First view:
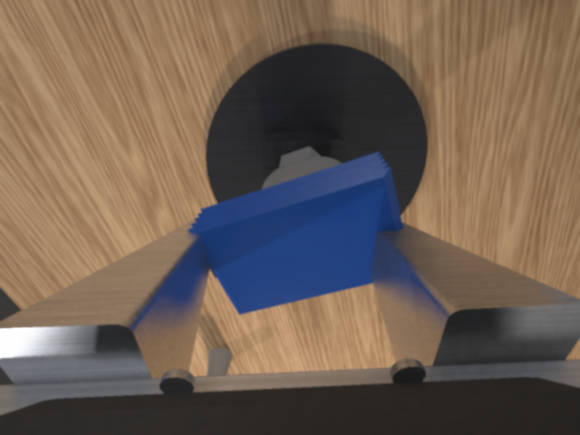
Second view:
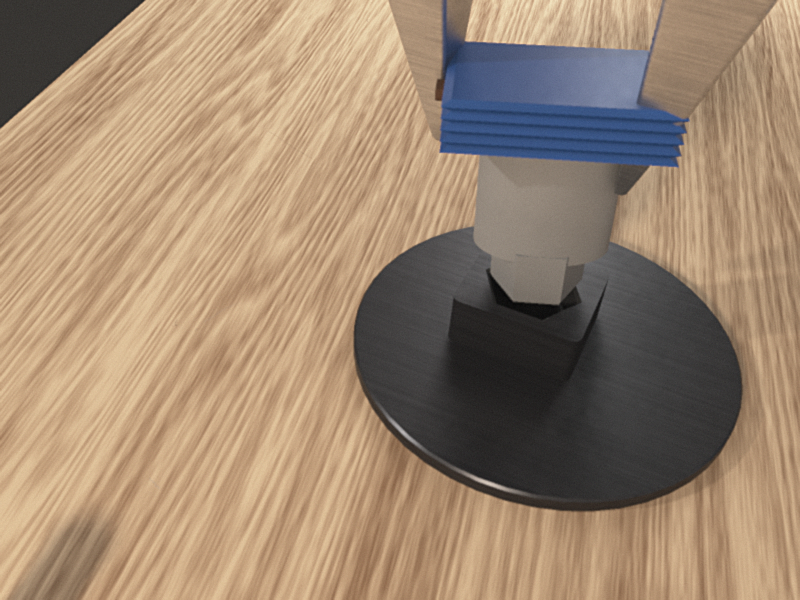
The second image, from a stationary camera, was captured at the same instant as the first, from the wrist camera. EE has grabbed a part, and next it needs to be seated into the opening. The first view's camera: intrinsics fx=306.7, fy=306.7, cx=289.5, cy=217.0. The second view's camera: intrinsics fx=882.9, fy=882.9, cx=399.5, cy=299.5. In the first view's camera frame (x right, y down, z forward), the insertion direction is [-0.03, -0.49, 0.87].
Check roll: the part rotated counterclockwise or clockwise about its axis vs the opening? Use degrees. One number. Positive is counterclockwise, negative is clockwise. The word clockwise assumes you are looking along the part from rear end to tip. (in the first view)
+18

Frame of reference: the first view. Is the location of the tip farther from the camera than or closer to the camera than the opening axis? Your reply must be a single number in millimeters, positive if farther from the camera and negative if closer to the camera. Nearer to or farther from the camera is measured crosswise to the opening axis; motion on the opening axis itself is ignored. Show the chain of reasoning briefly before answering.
The first view: tip at (303, 172), opening at (303, 176)
The second view: tip at (535, 278), opening at (533, 285)
Let g be the gap along the axis, d the offset away from the first view's camera, and s the offset to the right in the first view
s ≈ 0.3 mm
In the first view it looks -1.5 mm out along the axis: 0.38 g + 0.93 d = -1.5
In the second view it looks 2.1 mm out along the axis: 0.77 g - 0.64 d - 0.01 s = 2.1
Solving: g = 1.0 mm, d = -2.0 mm
=> -2.0

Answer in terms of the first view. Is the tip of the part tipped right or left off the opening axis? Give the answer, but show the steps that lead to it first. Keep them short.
Tip at (303, 172)
50 mm back along its center line: (303, 227)
If it were straight, that would be at (313, 227)
The difference has a component of 10.4 px left
At about 3.0 px/mm, that's 10.4 / 3.0 = 3.5 mm
Its rear end leans asin(3.5 / 50) = 4° that way, so its tip points right
=> right

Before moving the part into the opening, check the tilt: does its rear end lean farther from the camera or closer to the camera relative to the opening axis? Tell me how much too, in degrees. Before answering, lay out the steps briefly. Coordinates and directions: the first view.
If it were straight, the part would be seen about 22° from end-on
It's seen about 21° from end-on
Its rear end leans 22 - 21 = 1° closer to the camera, so its tip points farther from the camera
=> 1° closer

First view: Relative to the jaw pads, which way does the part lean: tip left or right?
right
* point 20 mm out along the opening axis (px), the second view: (545, 232)
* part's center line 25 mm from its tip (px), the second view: (544, 209)
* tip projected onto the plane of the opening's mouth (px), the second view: (534, 281)
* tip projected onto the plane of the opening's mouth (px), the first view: (303, 172)

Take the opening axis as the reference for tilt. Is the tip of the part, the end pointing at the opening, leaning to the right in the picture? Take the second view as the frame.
Yes
